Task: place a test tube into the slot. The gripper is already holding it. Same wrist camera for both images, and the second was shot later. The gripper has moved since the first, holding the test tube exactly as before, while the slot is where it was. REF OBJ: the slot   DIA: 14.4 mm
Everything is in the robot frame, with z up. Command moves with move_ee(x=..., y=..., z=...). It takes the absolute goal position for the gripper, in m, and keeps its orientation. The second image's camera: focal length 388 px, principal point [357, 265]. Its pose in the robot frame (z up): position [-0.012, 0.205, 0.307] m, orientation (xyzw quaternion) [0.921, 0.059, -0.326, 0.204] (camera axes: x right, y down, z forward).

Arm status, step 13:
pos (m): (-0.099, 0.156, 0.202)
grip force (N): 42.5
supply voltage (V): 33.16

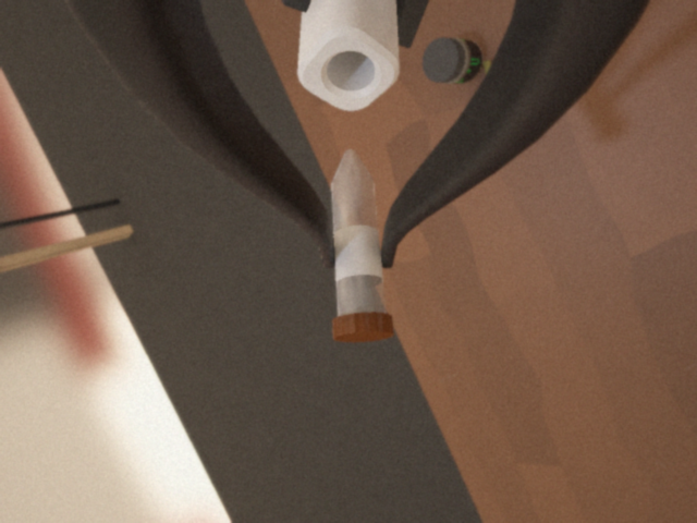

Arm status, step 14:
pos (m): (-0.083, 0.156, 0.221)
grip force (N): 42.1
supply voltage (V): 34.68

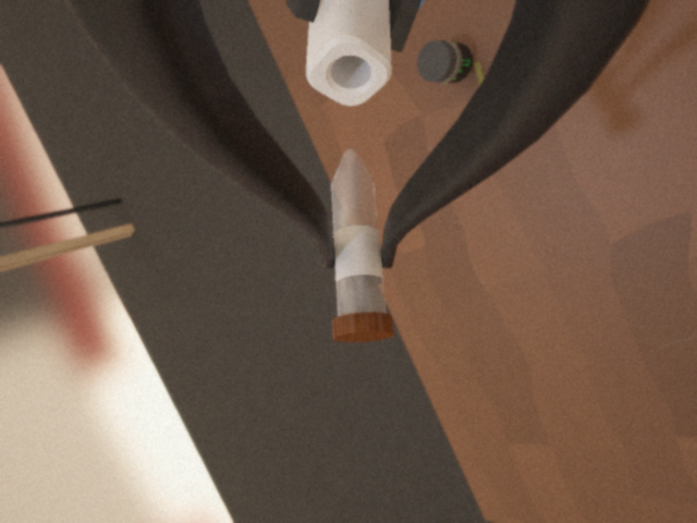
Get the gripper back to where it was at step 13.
move_ee(x=-0.099, y=0.156, z=0.202)
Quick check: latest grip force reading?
42.1 N
